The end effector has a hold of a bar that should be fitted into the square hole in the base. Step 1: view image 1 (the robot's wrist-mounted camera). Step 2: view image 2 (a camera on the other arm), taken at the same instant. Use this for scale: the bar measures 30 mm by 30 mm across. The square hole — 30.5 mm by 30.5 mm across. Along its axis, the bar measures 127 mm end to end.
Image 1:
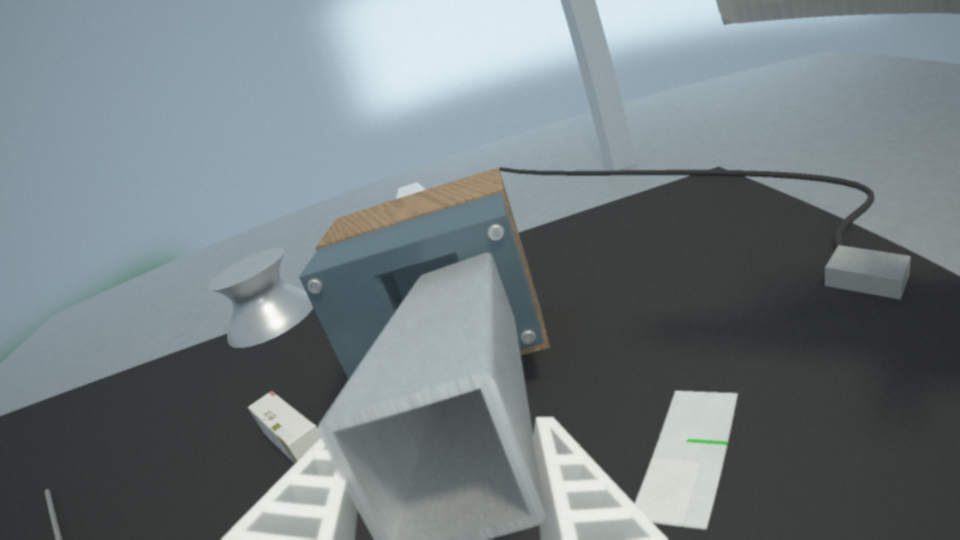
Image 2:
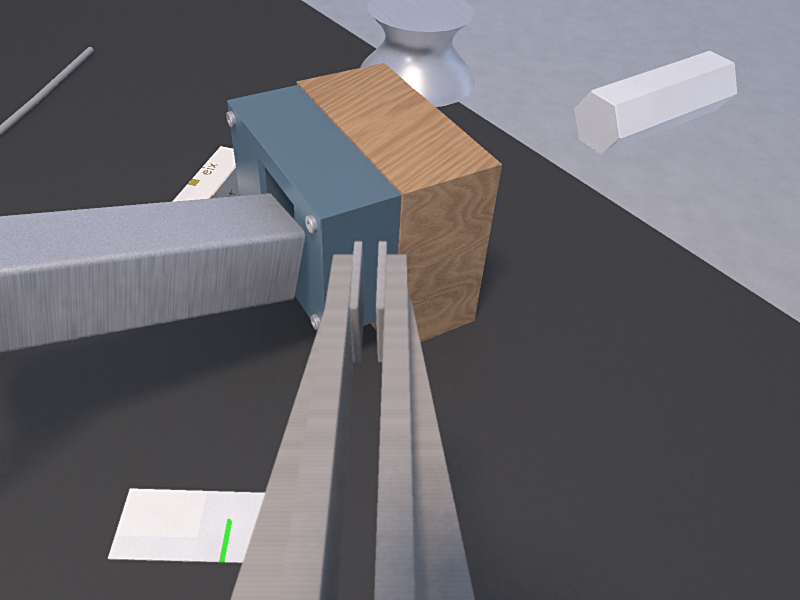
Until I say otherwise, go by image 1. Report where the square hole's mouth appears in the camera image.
[428, 302]

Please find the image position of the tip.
[466, 300]

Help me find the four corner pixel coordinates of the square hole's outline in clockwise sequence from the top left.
[379, 279], [452, 258], [476, 324], [406, 343]

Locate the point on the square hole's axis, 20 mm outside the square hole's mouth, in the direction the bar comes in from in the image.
[424, 327]

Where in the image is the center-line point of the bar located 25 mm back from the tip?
[463, 316]

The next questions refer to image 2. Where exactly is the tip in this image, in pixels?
[280, 246]

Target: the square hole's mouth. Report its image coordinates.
[277, 216]

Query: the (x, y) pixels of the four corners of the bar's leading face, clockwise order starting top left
[268, 191], [305, 232], [293, 301], [259, 258]

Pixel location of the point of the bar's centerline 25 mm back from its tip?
[216, 254]

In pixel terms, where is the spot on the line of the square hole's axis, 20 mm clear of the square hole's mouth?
[228, 231]

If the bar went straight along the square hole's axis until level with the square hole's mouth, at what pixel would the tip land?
[294, 242]

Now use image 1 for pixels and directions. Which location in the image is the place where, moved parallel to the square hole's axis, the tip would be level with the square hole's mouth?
[467, 293]

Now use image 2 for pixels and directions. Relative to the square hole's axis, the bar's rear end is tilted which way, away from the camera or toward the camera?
Toward

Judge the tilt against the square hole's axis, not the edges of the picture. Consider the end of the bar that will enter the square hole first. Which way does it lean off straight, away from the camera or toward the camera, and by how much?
Away from the camera, 11°

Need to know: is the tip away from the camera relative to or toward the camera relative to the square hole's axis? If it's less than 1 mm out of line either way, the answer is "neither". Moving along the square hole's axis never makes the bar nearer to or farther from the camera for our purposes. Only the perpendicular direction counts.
Toward

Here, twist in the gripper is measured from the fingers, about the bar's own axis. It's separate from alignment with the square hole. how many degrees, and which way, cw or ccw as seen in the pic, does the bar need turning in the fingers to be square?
21° cw

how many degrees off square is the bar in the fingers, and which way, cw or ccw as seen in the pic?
21° ccw

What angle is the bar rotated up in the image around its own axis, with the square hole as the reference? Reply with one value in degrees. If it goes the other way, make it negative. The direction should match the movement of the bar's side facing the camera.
3

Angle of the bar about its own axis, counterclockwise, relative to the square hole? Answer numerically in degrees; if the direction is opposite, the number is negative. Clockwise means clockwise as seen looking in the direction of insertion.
3

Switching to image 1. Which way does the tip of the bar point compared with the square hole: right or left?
Right

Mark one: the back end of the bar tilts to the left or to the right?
left

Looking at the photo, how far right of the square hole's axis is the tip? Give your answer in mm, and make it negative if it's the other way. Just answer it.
14.9

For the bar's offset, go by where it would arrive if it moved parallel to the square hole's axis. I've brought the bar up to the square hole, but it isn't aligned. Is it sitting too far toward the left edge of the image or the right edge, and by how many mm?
The right edge, 14.9 mm
